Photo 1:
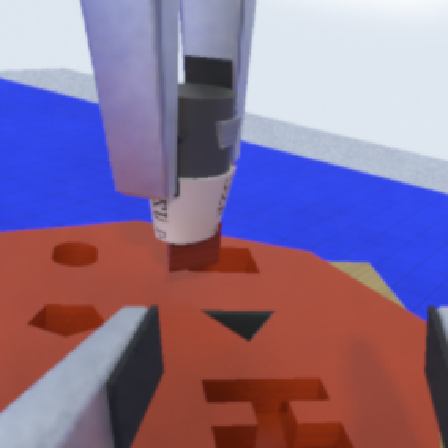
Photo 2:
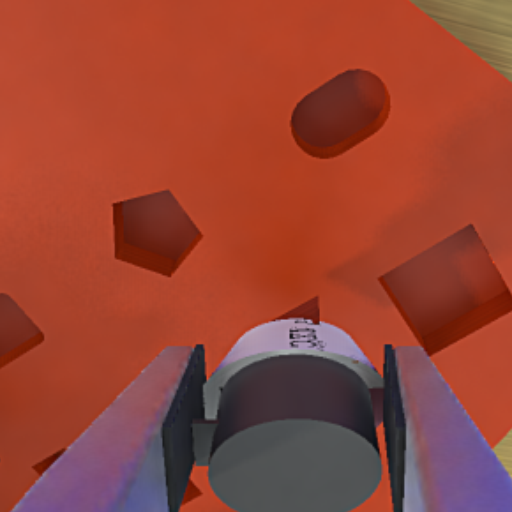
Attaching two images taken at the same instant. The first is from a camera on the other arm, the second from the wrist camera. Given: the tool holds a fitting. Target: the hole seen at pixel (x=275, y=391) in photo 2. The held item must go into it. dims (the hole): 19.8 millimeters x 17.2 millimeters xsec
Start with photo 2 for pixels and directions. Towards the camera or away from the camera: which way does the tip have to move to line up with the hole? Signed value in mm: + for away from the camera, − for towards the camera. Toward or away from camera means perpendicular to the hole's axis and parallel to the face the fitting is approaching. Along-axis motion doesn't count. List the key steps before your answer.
Photo 2: tip at [295, 331], hole at [275, 391]
Photo 1: tip at [184, 262], hole at [241, 320]
Let g be the gap along the axis, d the offset away from photo 2's camera, and s the offset to the right in photo 2
s ≈ 4.1 mm
In photo 2 it looks -13.2 mm out along the axis: 0.51 g + 0.86 d - 0.02 s = -13.2
In photo 1 it looks 15.5 mm out along the axis: 0.9 g - 0.17 d + 0.41 s = 15.5
Solving: g = 11.2 mm, d = -21.9 mm
Answer: 21.9
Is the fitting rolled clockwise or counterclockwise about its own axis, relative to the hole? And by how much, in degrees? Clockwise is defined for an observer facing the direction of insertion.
Clockwise, 32 degrees
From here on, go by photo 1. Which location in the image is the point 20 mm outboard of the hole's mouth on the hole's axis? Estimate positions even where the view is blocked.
[248, 257]
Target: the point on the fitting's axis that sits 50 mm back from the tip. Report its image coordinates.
[197, 94]
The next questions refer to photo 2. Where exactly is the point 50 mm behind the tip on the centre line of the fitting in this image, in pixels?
[295, 469]
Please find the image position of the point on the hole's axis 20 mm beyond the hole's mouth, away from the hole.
[273, 438]
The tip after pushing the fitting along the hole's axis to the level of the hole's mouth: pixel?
[295, 309]
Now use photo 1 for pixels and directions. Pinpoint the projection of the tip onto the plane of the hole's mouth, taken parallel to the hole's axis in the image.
[182, 296]
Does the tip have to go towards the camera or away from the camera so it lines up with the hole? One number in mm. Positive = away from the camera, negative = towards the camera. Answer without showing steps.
-13.2
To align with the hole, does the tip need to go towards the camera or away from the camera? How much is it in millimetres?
Towards, 13.2 mm
